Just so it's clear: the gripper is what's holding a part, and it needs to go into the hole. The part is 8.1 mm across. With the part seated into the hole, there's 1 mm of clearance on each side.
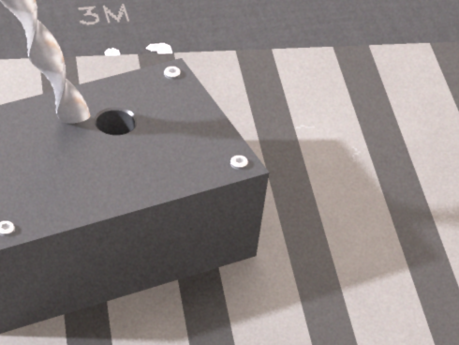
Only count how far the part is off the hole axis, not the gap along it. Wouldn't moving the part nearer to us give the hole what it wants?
No
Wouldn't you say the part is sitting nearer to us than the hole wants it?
Yes
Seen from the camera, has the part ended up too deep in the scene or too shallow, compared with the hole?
Too shallow
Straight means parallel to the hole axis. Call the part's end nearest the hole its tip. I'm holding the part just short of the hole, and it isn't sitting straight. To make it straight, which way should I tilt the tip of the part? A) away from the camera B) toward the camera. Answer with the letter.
B
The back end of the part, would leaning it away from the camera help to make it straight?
Yes
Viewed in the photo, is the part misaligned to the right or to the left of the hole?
Left
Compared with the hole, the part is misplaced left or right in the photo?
Left
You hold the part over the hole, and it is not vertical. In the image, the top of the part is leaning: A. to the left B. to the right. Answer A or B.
A
